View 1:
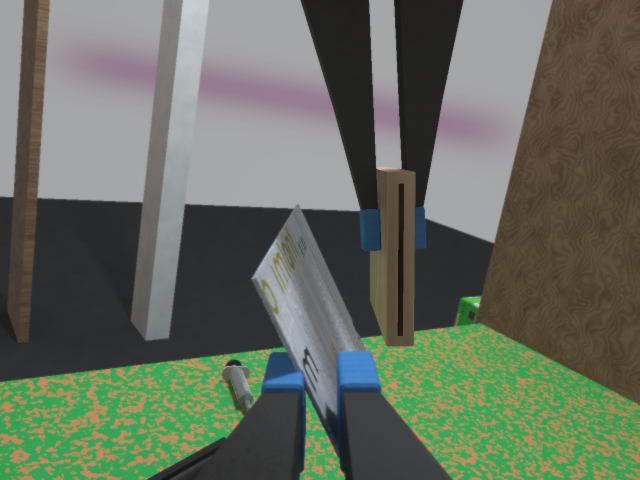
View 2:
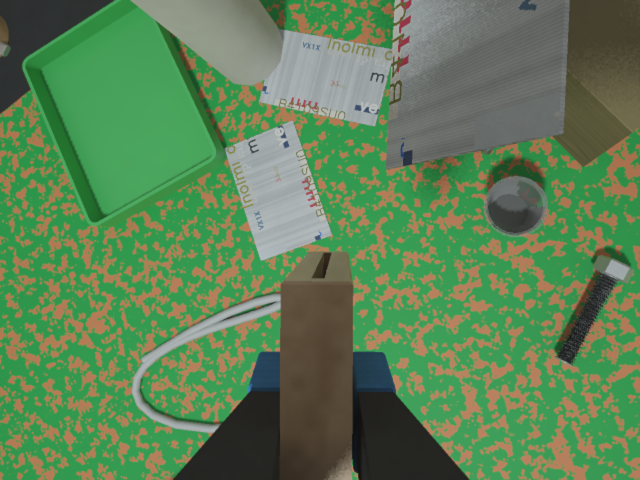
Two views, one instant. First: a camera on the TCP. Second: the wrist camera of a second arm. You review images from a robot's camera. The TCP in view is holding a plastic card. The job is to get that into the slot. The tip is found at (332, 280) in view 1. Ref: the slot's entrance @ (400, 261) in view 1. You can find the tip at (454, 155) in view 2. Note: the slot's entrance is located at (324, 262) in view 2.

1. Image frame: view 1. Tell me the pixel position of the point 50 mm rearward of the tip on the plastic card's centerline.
(327, 338)
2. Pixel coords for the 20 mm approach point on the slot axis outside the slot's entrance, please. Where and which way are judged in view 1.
(409, 273)
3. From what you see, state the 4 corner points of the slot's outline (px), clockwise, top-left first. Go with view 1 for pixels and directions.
(398, 185), (404, 185), (402, 334), (397, 334)
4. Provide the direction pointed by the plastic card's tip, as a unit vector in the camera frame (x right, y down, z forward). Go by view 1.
[0.05, -0.19, 0.98]
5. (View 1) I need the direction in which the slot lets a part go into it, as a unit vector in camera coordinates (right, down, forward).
[0.00, -0.13, 0.99]
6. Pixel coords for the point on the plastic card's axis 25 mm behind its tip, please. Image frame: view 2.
(461, 26)
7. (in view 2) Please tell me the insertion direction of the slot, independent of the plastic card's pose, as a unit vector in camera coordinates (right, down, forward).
[-0.01, 1.00, 0.03]
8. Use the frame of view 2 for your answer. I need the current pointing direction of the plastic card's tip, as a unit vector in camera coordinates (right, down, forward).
[-0.06, 1.00, -0.02]
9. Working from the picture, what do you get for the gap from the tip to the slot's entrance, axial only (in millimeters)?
20 mm
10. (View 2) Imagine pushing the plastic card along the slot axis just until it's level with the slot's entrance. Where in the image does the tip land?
(453, 262)
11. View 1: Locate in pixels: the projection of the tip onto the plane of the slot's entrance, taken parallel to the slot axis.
(331, 267)
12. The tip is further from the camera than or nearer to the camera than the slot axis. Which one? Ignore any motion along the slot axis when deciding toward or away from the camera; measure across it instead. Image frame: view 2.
Further
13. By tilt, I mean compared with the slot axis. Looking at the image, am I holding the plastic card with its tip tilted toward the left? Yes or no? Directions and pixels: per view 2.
Yes
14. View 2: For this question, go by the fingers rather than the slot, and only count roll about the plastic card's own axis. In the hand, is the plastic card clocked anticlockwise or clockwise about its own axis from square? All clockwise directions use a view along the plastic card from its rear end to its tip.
Anticlockwise
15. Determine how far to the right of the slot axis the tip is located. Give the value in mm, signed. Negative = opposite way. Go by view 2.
+25
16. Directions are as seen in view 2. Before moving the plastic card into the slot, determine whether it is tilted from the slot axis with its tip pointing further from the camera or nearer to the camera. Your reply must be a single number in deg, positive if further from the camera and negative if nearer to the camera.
-3
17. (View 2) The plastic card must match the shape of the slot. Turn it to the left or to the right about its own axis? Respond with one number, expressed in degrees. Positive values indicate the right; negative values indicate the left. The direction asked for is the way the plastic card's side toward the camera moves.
-24
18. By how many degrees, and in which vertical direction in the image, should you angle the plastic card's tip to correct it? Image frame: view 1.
3° down
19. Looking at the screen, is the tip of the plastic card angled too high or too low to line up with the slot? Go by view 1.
Too high
